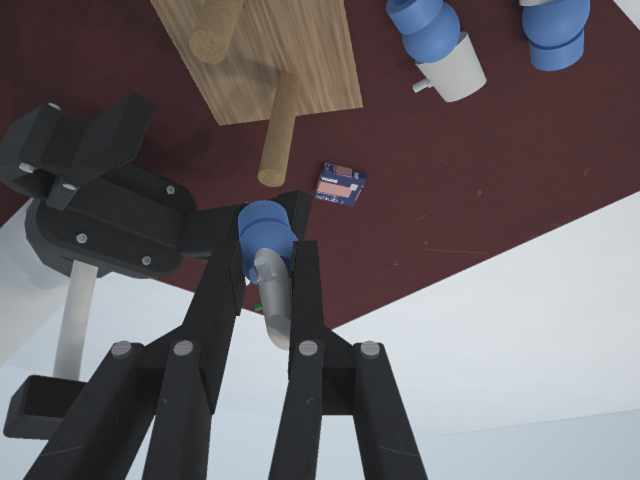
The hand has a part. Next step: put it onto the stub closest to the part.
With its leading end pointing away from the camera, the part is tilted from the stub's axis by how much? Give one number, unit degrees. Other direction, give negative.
17.7
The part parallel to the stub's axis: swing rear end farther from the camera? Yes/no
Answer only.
yes
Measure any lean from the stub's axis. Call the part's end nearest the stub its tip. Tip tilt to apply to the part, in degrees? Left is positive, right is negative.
-13.1°
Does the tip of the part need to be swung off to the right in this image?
Yes.
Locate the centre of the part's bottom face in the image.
[262, 219]
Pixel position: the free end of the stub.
[271, 178]
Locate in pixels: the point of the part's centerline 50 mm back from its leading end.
[280, 321]
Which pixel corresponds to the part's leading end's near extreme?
[264, 199]
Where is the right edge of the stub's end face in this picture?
[284, 181]
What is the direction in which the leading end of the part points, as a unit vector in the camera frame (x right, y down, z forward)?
[-0.21, -0.67, 0.72]
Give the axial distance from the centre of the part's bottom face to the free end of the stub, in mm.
21.6 mm
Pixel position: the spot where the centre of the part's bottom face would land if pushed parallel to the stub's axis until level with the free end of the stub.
[270, 177]
